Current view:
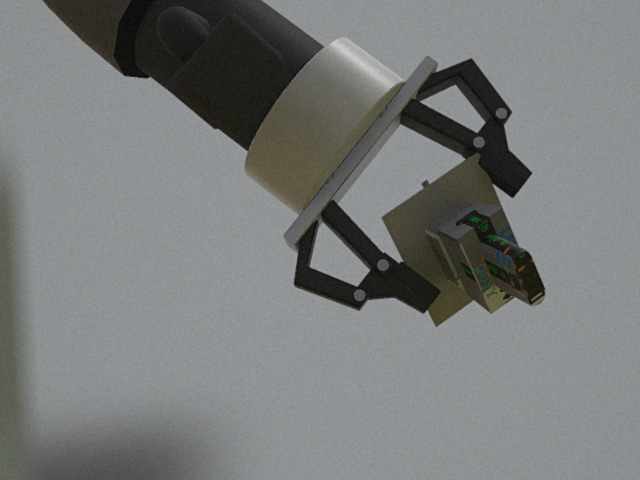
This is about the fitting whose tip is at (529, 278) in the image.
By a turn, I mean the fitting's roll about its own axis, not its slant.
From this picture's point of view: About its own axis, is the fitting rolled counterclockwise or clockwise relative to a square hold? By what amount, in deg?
18.2° clockwise
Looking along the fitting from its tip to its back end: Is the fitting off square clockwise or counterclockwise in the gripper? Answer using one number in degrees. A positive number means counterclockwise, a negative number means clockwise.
-18.2
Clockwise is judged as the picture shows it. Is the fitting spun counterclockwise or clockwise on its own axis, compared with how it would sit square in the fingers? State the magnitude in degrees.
18.2° clockwise
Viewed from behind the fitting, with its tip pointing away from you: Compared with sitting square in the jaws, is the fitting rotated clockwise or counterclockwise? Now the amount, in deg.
18.2° counterclockwise
